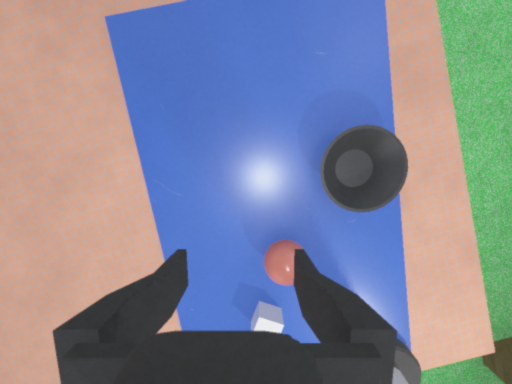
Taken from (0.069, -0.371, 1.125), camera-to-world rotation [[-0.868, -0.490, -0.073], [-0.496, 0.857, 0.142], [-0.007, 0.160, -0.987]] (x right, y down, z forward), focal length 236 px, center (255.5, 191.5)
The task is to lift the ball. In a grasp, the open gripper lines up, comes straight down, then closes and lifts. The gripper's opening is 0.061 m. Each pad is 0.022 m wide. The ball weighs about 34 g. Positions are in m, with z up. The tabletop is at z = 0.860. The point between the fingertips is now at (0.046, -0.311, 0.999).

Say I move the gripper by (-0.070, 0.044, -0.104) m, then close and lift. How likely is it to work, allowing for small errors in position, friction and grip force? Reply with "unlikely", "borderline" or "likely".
unlikely

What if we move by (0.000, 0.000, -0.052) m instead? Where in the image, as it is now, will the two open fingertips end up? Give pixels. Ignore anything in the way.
(206, 236) and (283, 235)

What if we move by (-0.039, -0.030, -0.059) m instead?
(268, 225) and (343, 225)

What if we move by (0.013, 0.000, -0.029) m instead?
(183, 238) and (271, 238)

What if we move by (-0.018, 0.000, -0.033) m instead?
(223, 257) and (308, 257)
